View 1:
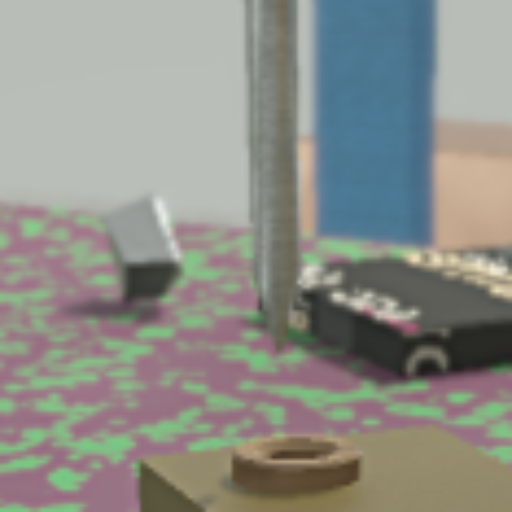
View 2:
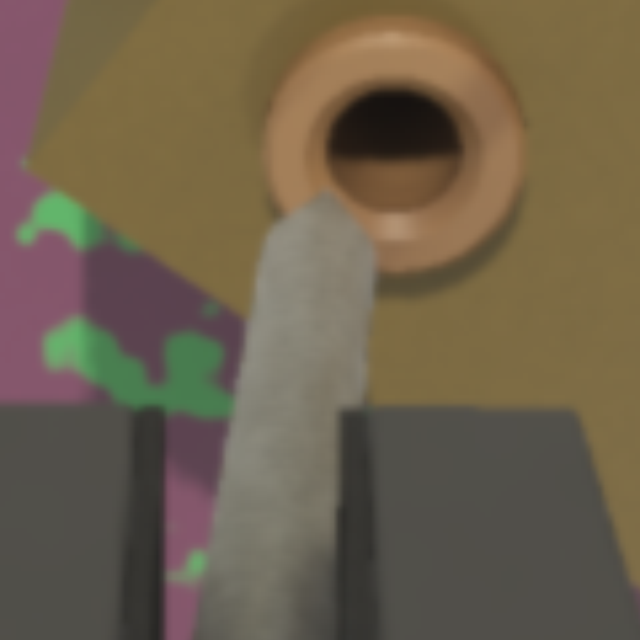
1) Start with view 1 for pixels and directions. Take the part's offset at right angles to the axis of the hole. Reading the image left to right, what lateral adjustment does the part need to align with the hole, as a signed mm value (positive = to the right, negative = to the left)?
+1.4 mm
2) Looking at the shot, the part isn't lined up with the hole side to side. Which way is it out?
Left
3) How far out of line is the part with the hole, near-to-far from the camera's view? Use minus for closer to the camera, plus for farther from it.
+3.2 mm
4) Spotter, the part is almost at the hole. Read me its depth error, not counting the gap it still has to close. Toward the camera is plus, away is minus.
-3.2 mm
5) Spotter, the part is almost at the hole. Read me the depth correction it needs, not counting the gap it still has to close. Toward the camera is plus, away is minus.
+3.2 mm
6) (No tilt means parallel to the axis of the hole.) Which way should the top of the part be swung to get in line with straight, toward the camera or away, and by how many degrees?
Toward the camera, 3°
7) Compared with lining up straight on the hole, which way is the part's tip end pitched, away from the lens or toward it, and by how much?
Toward the lens, 3°
